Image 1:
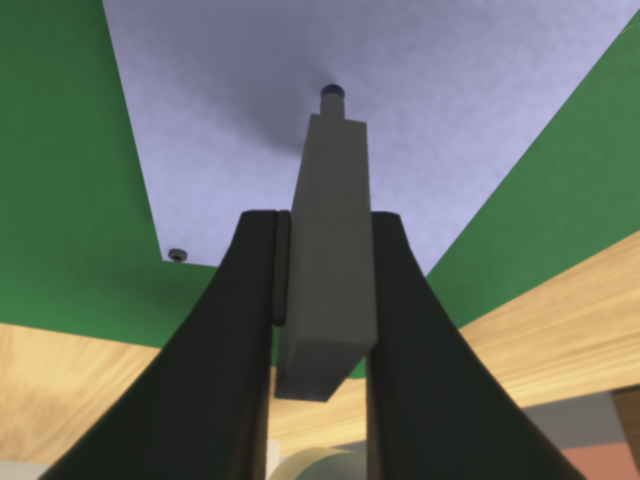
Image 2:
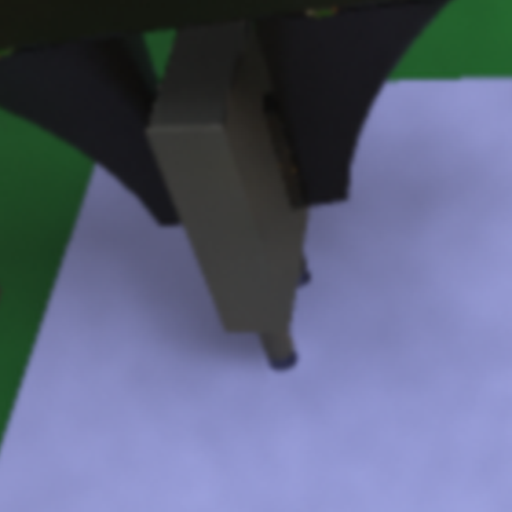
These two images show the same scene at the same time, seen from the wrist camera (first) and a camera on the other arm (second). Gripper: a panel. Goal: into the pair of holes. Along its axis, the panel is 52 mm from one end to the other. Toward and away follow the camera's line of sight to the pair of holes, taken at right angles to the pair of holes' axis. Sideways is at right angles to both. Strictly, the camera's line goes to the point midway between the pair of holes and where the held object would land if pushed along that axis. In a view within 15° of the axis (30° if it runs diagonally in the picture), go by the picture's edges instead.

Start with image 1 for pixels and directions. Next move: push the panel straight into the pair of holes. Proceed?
Yes. It's lined up and straight, so slide it straight in.
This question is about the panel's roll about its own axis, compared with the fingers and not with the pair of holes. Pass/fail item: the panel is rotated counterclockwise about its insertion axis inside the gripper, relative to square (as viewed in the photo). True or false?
False
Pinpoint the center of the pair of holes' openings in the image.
[324, 129]
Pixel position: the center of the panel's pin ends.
[323, 136]
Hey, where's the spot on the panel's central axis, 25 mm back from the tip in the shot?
[320, 228]
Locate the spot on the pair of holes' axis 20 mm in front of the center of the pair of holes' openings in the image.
[322, 199]
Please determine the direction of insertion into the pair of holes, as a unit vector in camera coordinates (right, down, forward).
[0.03, -0.83, 0.56]
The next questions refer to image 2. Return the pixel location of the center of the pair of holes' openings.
[290, 317]
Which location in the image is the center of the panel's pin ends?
[287, 309]
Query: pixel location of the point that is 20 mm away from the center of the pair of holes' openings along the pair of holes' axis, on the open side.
[263, 234]
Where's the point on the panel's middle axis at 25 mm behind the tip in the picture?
[252, 201]
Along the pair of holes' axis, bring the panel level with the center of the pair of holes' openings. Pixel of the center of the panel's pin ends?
[289, 317]
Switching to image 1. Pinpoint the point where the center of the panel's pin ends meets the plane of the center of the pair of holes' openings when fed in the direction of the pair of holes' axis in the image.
[324, 129]
